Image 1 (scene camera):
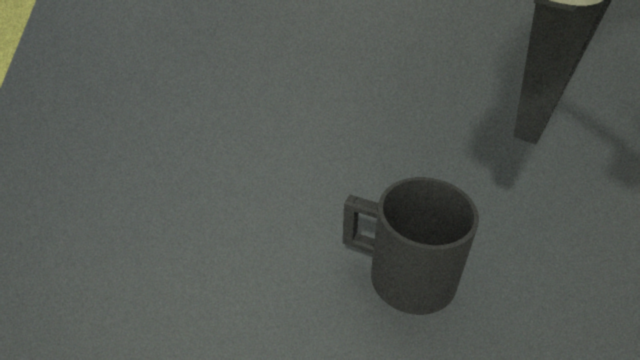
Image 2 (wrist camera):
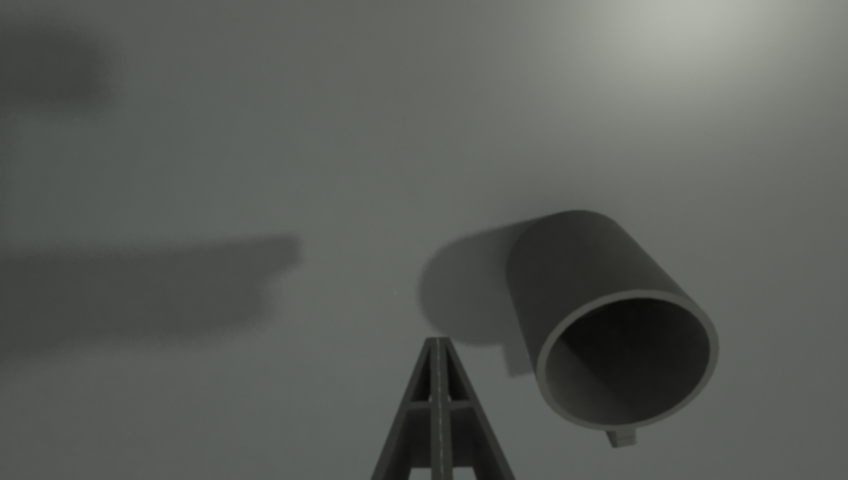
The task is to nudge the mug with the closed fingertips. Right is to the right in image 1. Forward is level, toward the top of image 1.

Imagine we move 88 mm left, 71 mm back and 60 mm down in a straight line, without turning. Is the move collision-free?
No
